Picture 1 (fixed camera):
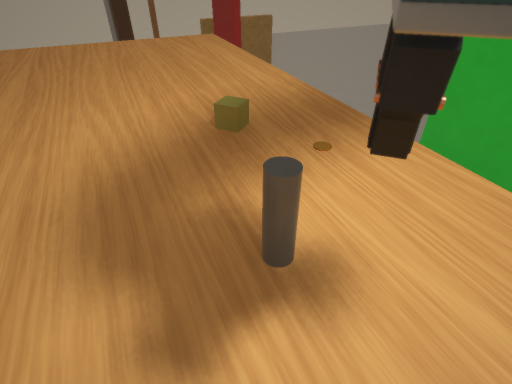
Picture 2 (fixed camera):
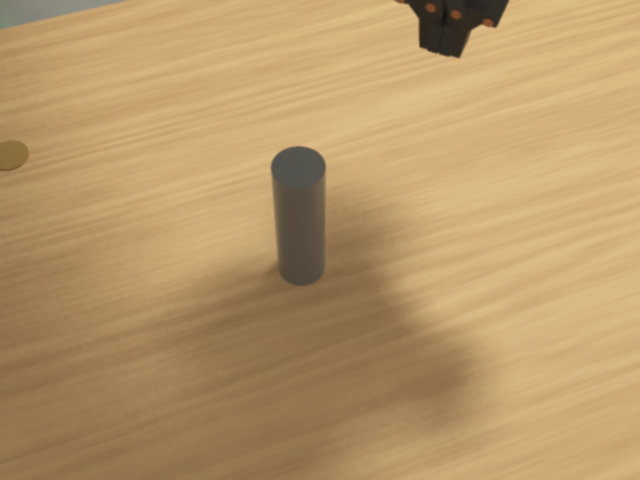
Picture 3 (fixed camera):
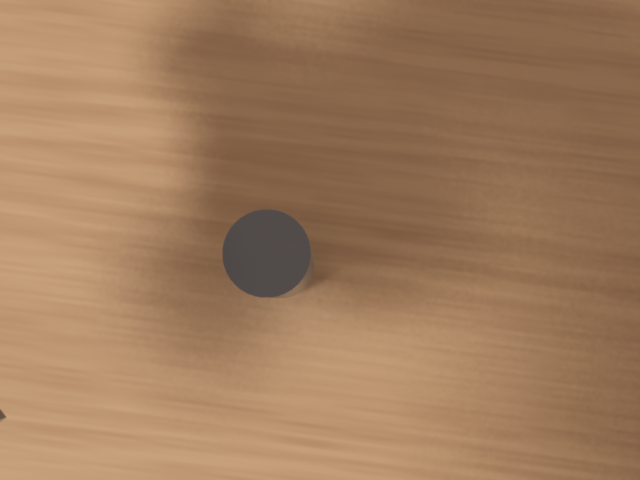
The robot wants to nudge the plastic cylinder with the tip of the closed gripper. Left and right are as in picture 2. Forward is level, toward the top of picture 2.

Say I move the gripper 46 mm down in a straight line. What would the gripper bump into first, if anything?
Nothing
